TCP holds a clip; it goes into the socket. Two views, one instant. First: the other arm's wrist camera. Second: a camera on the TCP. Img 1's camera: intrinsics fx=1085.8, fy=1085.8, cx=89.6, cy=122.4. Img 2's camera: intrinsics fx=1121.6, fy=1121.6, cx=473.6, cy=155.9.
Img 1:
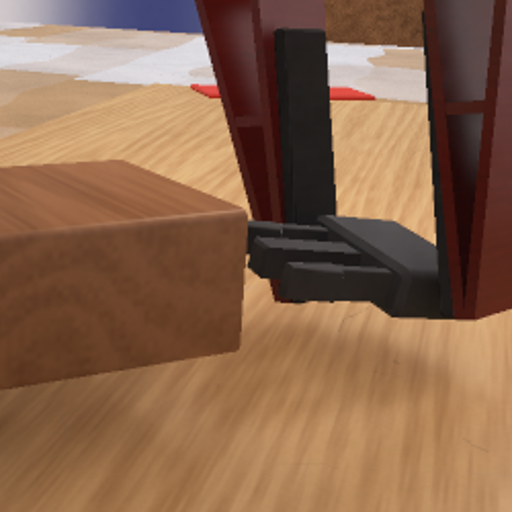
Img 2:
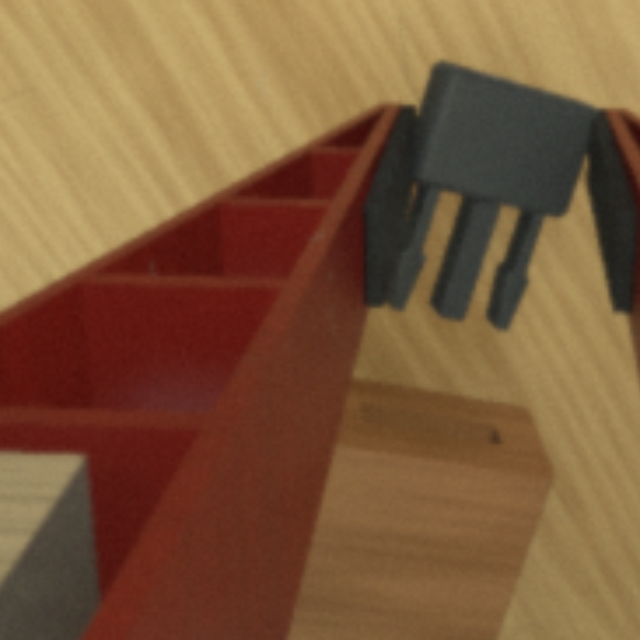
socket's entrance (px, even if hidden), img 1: [173, 247]
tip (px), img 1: [255, 257]
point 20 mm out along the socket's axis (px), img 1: [289, 234]
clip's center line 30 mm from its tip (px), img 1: [412, 267]
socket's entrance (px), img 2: [431, 423]
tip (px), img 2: [445, 314]
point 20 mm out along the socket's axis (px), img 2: [469, 299]
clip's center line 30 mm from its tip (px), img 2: [510, 113]
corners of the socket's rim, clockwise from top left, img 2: [359, 402], [495, 424], [502, 445], [362, 422]
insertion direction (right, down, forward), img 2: [-0.28, 0.92, 0.28]
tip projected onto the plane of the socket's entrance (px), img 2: [416, 408]
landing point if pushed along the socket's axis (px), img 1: [165, 268]
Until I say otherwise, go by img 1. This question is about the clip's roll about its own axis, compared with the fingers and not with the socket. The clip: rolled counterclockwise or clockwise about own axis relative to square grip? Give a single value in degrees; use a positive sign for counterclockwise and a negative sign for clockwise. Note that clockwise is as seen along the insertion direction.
21.9
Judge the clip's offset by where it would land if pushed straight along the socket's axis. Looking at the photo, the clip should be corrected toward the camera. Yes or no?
Yes
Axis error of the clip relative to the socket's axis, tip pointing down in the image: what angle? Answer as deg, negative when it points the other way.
-8.5
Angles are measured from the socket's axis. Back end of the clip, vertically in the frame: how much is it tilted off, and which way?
8.5°, down
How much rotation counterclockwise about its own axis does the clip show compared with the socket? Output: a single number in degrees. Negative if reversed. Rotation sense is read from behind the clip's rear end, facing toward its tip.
8.0
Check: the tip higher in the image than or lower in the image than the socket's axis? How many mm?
lower, 2.7 mm
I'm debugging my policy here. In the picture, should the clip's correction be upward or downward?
Upward
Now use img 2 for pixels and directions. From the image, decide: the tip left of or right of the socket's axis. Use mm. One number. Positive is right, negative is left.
-2.6
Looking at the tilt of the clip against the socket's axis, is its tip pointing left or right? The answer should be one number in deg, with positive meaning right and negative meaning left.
-0.6
